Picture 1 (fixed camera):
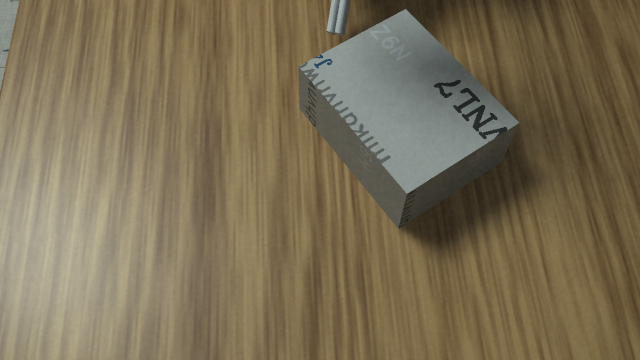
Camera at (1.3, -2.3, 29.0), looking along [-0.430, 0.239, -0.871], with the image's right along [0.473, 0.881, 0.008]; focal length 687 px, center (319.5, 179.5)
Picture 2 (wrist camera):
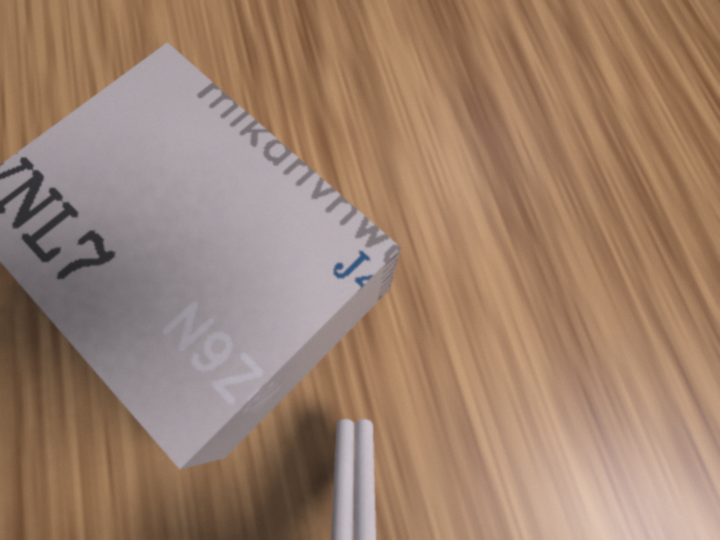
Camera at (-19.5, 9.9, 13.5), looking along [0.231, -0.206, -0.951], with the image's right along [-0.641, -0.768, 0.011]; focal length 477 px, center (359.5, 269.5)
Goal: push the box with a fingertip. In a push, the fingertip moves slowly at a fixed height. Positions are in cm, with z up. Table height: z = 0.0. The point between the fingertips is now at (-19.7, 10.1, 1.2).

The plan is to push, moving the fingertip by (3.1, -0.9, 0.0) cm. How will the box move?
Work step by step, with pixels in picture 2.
The push goes from (354, 440) to (307, 320).
In picture 2, it goes mostly up.
The center of mass is at (196, 250). Projected to the push's height, it's at (201, 256).
The push's line passes right of the center of mass.
Pushing up, right of the center of mass, turns it counterclockwise.
Answer: It slides, and turns counterclockwise by about 10° (seen from above).
